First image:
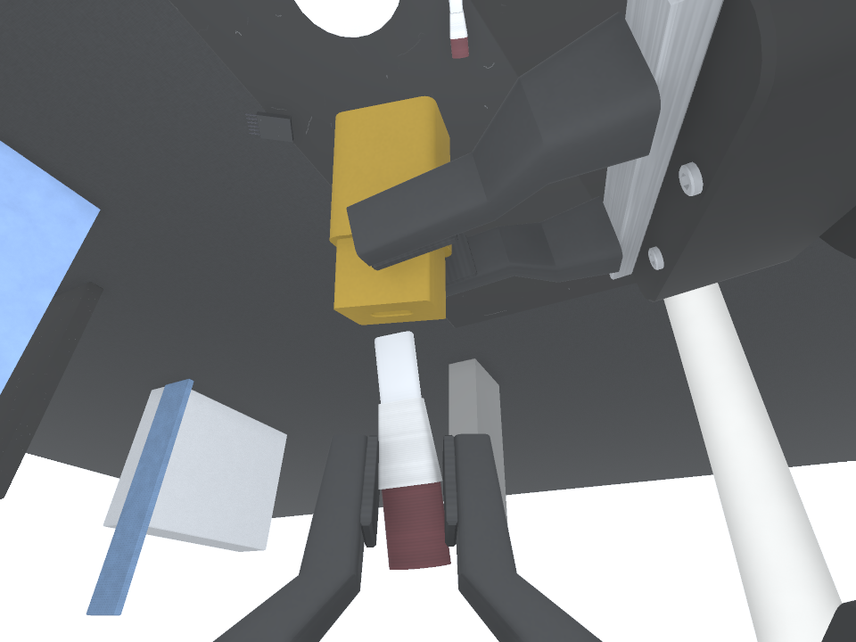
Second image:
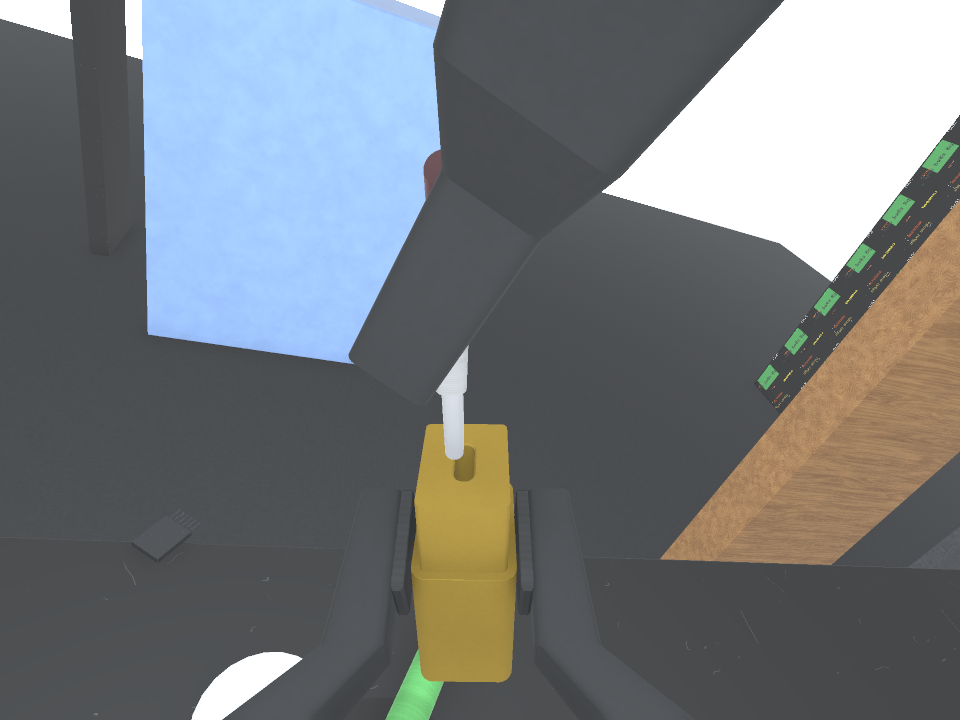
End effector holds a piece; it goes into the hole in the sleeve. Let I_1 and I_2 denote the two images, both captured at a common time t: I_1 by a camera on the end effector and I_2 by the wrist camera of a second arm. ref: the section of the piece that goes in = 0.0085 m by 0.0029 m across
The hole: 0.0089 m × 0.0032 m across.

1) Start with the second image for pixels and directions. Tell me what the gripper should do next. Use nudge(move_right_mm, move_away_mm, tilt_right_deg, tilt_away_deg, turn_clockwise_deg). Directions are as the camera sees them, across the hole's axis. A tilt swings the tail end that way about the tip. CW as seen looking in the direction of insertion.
nudge(1.5, -0.2, 1, 7, 1)
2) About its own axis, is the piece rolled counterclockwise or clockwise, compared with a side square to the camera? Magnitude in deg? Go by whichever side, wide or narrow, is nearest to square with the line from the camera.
3 degrees clockwise
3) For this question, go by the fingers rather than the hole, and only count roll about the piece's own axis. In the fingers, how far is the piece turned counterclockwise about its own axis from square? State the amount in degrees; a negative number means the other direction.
17
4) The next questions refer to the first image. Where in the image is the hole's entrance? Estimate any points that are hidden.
(391, 313)
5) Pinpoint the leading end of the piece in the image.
(393, 335)
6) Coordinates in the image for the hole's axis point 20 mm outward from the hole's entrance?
(390, 411)
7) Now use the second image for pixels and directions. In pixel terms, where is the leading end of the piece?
(455, 440)
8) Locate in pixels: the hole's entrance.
(464, 461)
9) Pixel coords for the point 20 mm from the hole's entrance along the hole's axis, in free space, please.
(462, 357)
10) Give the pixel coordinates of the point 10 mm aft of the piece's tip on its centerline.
(452, 394)
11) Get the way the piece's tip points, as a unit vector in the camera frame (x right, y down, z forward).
[0.00, 0.79, 0.62]
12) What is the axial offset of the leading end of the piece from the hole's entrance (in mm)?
4.3
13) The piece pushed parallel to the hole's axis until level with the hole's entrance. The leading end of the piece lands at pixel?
(455, 461)
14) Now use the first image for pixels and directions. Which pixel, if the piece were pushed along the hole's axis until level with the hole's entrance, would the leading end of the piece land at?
(393, 315)
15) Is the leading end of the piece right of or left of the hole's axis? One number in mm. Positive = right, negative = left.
0.4
